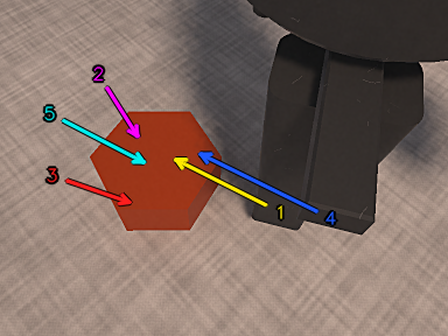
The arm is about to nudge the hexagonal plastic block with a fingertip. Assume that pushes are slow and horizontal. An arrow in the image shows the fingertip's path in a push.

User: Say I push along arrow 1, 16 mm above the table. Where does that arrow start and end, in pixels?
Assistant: From (265, 204) to (176, 159)

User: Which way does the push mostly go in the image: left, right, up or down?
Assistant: left

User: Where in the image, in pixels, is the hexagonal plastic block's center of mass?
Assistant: (159, 170)

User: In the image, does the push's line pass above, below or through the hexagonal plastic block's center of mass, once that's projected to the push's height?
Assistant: Above it

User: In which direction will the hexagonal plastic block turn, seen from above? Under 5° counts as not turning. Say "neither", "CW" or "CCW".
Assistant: CCW
